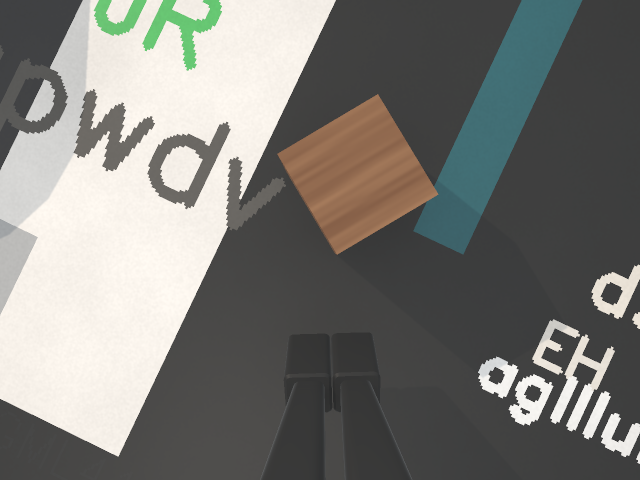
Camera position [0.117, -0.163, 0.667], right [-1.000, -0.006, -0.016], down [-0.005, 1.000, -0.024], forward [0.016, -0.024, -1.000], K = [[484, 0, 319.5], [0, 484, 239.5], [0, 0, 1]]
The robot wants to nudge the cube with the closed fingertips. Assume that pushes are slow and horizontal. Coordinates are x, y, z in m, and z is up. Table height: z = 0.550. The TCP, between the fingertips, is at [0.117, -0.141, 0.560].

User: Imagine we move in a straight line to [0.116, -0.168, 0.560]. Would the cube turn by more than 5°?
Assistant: Yes.

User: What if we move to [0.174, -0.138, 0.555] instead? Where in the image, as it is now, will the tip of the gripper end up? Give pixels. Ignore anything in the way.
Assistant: [83, 359]
